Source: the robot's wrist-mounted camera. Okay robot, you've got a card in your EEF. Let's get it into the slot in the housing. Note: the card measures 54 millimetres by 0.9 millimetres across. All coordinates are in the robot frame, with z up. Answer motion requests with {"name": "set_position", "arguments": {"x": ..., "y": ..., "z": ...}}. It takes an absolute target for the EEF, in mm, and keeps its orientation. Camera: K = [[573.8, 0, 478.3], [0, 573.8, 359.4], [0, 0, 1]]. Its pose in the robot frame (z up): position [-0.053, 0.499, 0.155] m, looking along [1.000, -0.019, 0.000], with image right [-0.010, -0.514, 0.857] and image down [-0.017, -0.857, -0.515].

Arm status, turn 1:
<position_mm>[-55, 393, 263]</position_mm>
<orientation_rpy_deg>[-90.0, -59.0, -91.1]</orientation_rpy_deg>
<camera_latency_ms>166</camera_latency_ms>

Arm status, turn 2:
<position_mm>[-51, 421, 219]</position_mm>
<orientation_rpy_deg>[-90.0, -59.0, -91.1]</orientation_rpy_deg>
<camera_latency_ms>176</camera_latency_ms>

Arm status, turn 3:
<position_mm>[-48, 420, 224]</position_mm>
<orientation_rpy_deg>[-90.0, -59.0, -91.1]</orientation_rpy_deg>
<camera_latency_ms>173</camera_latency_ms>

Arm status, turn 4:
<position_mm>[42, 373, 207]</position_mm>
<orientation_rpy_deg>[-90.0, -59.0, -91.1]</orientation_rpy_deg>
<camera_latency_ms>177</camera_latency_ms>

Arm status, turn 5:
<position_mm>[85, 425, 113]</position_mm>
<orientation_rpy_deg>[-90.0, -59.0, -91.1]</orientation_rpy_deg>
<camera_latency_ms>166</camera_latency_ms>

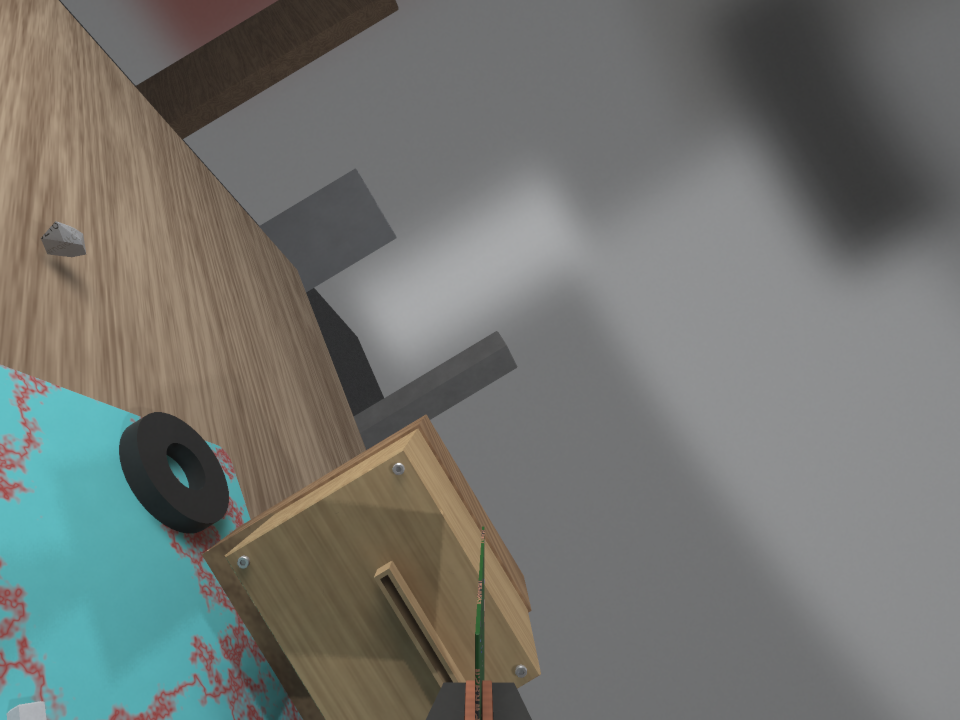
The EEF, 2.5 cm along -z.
{"name": "set_position", "arguments": {"x": 85, "y": 425, "z": 88}}
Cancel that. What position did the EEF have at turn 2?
[-51, 421, 219]
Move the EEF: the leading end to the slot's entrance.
{"name": "set_position", "arguments": {"x": 89, "y": 422, "z": 87}}
